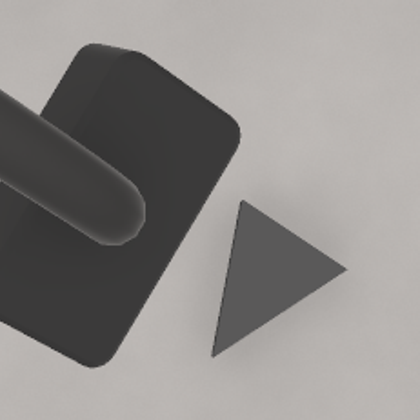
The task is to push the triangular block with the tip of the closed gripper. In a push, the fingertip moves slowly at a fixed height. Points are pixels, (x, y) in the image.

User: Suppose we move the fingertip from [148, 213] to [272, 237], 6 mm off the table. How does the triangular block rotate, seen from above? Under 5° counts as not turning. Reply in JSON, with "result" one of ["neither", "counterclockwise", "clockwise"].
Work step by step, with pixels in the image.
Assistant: In the image, it goes mostly right.
The center of mass is at [266, 275].
The push's line passes above the center of mass.
Pushing right, above the center of mass, turns it clockwise.
Answer: {"result": "clockwise"}
